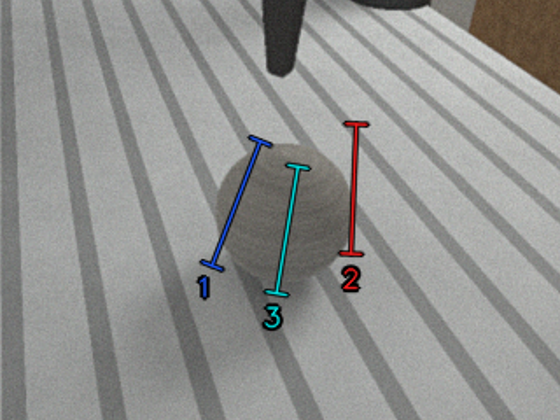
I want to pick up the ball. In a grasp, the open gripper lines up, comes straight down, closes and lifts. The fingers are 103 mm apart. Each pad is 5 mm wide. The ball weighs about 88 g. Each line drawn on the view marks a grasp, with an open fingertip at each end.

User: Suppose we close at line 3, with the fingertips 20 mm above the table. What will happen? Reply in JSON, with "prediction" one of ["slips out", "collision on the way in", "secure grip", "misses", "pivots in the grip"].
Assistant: {"prediction": "secure grip"}
